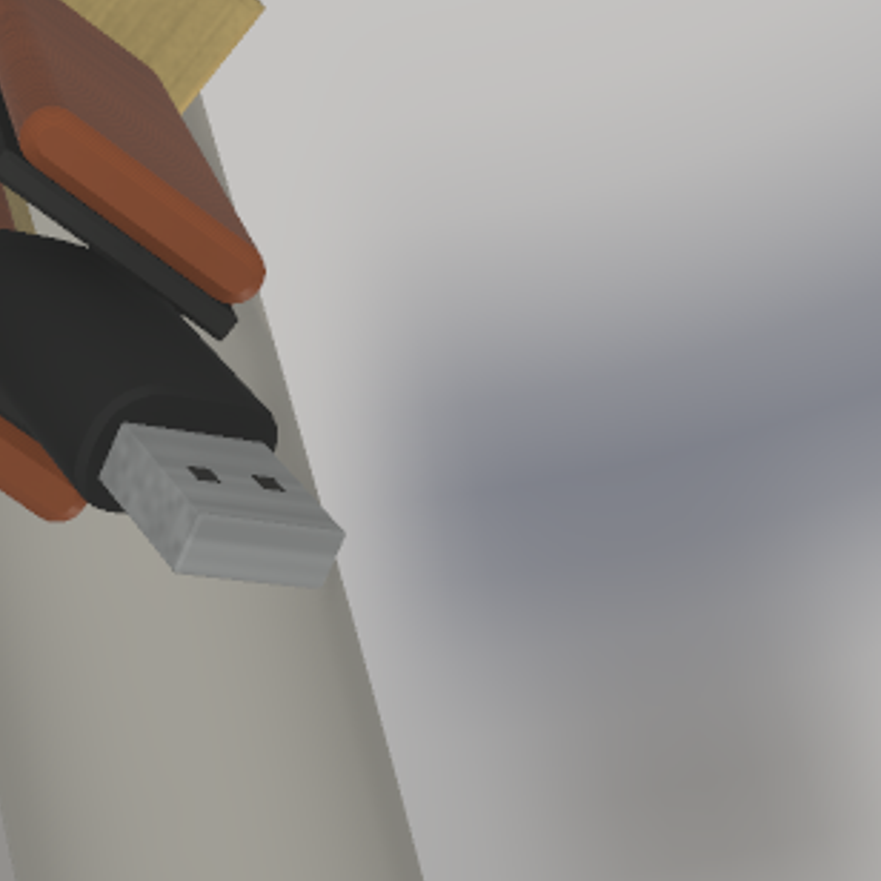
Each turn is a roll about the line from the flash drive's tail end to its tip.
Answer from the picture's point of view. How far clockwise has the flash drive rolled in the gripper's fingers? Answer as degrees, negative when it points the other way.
-18

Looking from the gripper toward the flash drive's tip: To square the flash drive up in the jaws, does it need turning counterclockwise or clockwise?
counterclockwise

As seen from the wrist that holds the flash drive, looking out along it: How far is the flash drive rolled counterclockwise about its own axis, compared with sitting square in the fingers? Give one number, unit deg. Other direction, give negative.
-18

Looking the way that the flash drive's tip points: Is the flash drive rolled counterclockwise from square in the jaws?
no
